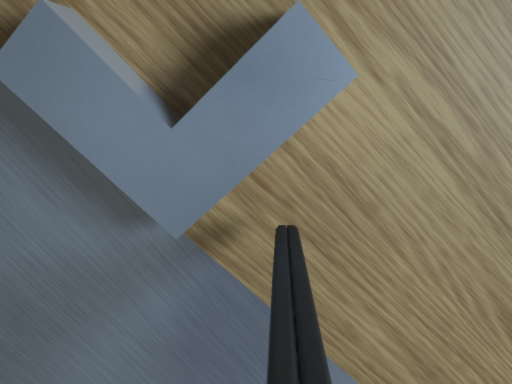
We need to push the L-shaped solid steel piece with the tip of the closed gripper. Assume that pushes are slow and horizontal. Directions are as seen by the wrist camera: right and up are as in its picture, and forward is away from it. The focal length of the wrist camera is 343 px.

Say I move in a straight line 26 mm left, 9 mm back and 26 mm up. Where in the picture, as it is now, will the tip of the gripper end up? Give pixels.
(211, 152)

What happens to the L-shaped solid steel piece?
It slides along with almost no turn.
